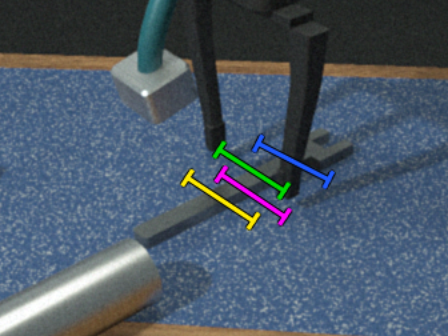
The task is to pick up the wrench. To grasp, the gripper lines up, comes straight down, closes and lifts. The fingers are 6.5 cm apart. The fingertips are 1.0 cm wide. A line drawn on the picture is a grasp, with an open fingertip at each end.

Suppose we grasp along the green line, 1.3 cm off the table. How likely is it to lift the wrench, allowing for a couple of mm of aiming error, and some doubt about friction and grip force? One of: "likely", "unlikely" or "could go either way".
unlikely
